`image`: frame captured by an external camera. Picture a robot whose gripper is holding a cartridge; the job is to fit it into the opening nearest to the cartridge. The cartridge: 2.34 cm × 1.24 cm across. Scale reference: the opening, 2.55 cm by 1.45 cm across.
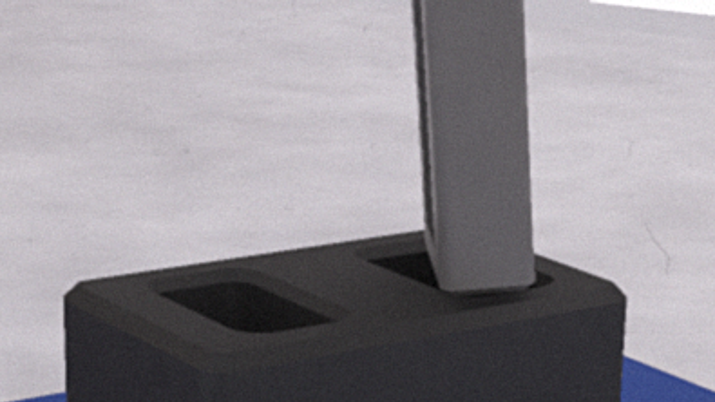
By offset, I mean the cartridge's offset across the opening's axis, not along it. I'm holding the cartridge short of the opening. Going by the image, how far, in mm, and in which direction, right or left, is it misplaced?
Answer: 3.6 mm, right
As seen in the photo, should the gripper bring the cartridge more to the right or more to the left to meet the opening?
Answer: It should bring it more to the left.
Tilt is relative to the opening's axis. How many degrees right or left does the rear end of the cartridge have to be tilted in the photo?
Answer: 5° right.
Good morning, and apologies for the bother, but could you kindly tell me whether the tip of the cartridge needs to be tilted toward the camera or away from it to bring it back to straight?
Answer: Toward
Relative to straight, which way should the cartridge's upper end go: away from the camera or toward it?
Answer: Its upper end should go away from the camera.
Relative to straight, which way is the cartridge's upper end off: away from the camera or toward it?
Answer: Its upper end is off toward the camera.
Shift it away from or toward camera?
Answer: Away
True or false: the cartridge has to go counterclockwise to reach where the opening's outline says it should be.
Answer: True.
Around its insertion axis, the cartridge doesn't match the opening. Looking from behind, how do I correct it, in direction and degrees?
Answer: Counter-clockwise by 30°
